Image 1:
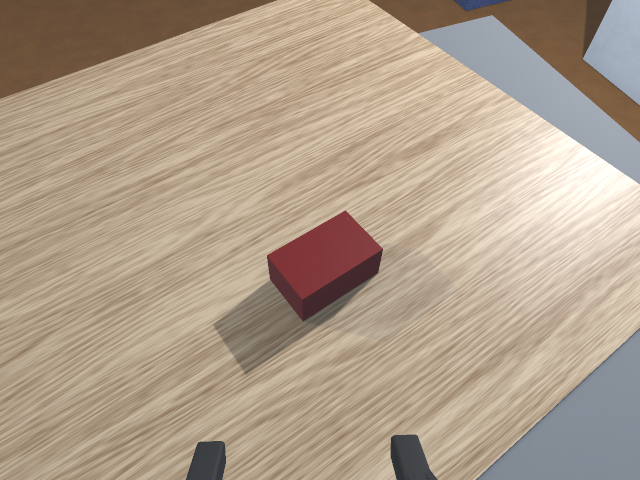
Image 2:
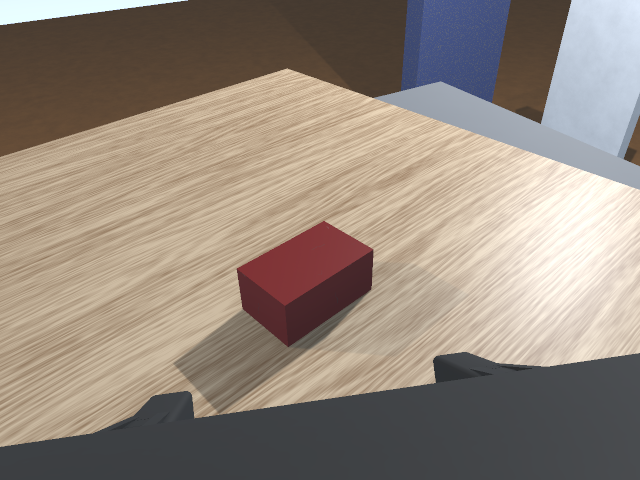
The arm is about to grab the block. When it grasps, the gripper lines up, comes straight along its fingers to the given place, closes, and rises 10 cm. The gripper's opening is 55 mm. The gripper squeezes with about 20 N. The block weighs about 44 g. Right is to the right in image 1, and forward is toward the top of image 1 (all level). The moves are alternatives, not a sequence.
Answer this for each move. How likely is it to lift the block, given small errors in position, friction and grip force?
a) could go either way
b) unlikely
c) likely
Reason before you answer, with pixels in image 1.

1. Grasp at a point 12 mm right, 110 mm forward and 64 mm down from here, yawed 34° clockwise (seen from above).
Open fingertips: (293, 251) and (375, 294)
Their height above the table: 15 mm
Way in: a finger hits the block at (272, 262).
Answer: b

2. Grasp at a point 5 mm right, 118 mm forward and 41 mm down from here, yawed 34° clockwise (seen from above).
Open fingertips: (279, 214) and (366, 258)
Their height above the table: 38 mm
Way in: clear.
Between the pads: nothing. They close 14 mm to the side of it.
Answer: b

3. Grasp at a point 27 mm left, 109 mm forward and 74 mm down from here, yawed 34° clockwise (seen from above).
Open fingertips: (228, 260) and (305, 304)
Their height above the table: 5 mm
Way in: a finger hits the block at (302, 307).
Answer: b

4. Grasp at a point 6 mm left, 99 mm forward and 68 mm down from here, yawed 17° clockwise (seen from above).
Open fingertips: (254, 281) and (348, 303)
Their height above the table: 11 mm
Way in: clear.
The fingers overlap it by 18 mm from their tips.
They only catch its edge, so the first finger pushes it aside.
Answer: b

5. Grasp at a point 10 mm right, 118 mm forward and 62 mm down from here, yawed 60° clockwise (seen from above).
Open fingertips: (304, 225) and (356, 293)
Their height above the table: 17 mm
Way in: clear.
The fingers overlap it by 17 mm from their tips.
Width at the pads: 35 mm
Once gripped, the pads press on it about 5° from head-on.
Weight: about 44 g
Center of mass: (324, 264)
The pads can hold that.
Answer: c

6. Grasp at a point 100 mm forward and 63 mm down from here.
Open fingertips: (261, 286) and (360, 284)
Their height above the table: 16 mm
Way in: clear.
The fingers overlap it by 17 mm from their tips.
They meet a corner or a slope.
That's too steep for friction to hold.
Answer: b
